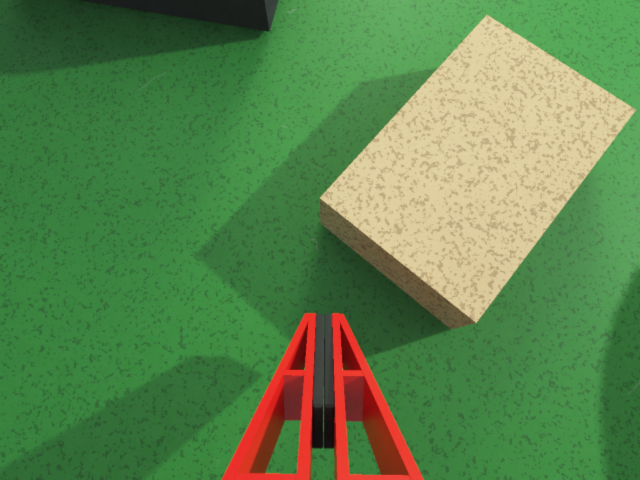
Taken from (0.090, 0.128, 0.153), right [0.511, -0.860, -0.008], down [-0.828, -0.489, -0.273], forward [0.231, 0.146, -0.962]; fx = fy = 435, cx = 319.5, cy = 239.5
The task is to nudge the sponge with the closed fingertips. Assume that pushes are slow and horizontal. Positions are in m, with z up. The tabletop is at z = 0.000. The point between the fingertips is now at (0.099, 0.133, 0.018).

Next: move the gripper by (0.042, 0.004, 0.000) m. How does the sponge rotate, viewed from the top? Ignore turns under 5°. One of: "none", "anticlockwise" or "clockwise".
clockwise
